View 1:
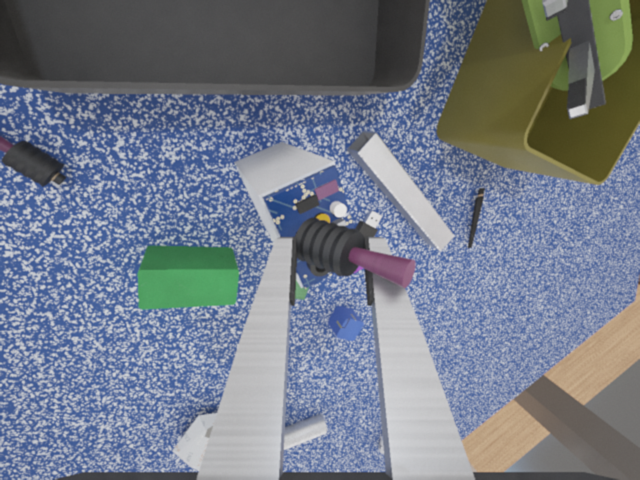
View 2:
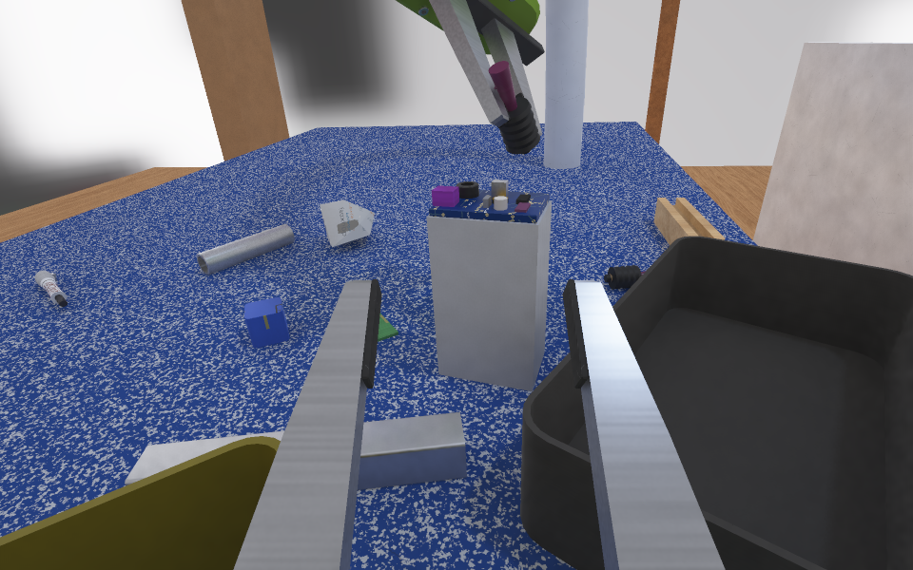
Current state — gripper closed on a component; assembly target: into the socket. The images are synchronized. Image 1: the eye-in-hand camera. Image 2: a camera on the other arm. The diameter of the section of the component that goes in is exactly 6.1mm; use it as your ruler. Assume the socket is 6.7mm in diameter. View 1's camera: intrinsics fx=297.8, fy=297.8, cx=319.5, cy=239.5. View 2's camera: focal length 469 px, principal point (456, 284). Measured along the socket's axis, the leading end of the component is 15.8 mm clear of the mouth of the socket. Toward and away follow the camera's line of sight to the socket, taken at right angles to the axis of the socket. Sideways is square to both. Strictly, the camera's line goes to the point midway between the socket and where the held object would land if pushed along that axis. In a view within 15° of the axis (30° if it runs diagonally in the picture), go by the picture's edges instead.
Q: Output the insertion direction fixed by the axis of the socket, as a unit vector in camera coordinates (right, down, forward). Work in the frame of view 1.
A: [-0.36, -0.37, 0.85]
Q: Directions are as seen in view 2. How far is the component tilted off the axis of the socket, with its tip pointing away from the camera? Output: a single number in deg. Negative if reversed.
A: 25
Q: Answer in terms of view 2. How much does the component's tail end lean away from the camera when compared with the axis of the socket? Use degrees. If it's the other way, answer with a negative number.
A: -25
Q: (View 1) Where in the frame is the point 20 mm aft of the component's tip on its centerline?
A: (344, 251)
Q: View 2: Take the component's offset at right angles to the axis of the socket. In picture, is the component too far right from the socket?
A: Yes
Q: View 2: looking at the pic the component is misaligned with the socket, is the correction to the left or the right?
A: to the left
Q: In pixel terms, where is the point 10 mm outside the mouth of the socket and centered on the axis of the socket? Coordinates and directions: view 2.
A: (466, 163)
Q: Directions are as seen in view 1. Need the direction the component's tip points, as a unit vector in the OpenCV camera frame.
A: [-0.78, -0.26, 0.57]
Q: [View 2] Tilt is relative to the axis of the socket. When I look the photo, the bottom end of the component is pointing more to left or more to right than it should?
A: right
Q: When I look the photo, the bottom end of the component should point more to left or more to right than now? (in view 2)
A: left
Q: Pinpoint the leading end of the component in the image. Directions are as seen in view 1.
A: (299, 236)
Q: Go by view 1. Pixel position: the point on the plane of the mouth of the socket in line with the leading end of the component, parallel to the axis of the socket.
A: (288, 222)
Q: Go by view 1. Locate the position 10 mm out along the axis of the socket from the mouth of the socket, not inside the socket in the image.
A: (330, 276)
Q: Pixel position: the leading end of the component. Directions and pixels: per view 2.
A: (525, 150)
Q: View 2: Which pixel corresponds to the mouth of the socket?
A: (467, 184)
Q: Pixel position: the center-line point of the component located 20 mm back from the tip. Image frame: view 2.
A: (513, 114)
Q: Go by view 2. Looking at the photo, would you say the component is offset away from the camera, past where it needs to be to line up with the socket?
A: No
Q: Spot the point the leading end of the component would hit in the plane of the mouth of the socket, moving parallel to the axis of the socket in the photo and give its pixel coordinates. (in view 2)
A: (524, 183)
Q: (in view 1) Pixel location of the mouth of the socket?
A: (322, 266)
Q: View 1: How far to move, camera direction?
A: 28 mm away from the camera.
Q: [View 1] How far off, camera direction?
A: 28 mm too close to the camera.
